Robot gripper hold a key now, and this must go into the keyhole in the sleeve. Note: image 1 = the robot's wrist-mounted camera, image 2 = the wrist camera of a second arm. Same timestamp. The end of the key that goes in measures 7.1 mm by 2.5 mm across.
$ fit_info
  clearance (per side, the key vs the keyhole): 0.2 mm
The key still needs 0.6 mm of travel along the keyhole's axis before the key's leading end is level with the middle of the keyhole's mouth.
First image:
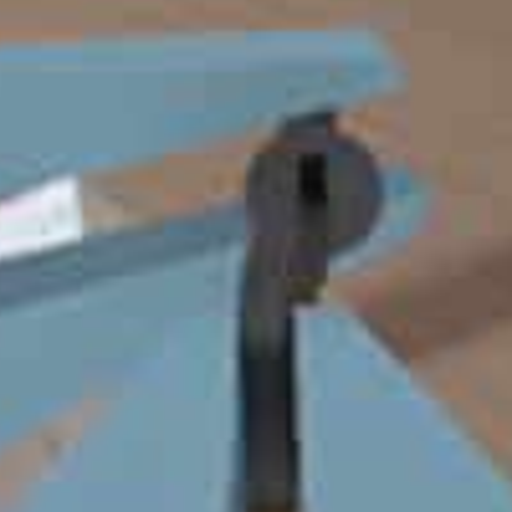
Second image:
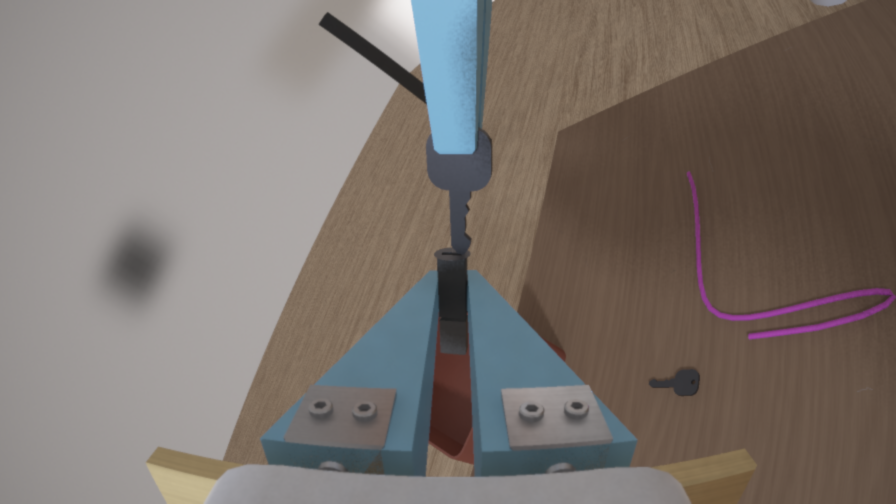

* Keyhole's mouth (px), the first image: (313, 193)
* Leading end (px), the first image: (317, 232)
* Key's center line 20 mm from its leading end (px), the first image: (295, 307)
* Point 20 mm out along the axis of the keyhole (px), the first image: (318, 261)
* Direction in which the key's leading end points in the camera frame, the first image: [0.12, -0.31, 0.94]
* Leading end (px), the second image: (461, 252)
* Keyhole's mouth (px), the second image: (452, 253)
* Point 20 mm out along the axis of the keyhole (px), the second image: (450, 199)
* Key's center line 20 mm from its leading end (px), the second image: (460, 199)
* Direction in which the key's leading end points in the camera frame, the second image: [0.04, 0.89, 0.46]
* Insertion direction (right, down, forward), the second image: [0.03, 0.93, 0.36]
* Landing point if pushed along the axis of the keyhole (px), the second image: (461, 254)
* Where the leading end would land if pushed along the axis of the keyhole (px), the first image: (317, 230)
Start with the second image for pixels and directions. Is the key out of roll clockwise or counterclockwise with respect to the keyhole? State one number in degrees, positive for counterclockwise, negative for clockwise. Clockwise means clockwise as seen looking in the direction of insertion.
-2
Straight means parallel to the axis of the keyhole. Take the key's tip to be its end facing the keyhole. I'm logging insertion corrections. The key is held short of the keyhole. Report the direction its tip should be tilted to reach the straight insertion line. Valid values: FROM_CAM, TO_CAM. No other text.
TO_CAM
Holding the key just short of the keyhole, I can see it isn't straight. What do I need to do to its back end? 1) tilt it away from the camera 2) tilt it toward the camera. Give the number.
1
